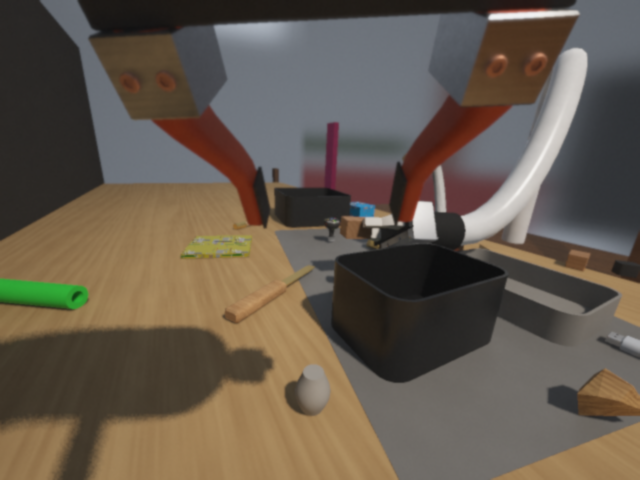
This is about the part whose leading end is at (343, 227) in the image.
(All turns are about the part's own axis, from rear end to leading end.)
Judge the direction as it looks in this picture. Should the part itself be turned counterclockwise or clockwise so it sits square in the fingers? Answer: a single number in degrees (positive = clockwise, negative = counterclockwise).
-31
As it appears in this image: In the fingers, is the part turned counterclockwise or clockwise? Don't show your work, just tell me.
clockwise
